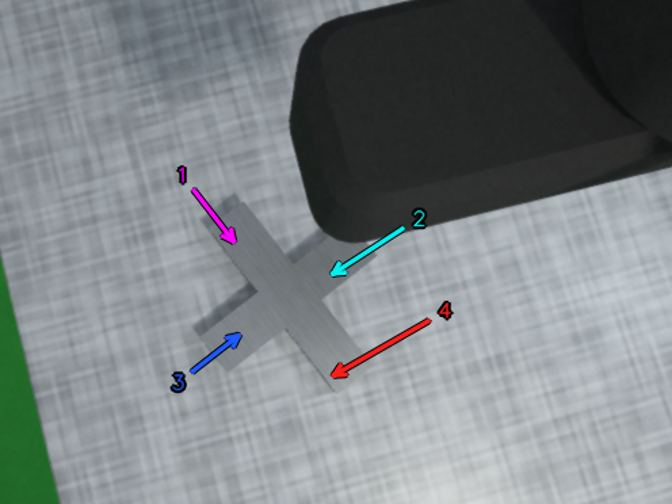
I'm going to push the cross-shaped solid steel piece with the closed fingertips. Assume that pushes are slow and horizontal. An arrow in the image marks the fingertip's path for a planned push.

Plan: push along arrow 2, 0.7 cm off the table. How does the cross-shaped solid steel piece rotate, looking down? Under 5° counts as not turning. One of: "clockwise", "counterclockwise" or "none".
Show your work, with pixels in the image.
The push goes from (402, 228) to (333, 273).
In the image, it goes mostly left.
The center of mass is at (289, 296).
The push's line passes through the center of mass.
Pushing left, through the center of mass, slides it with almost no turn.
Answer: none
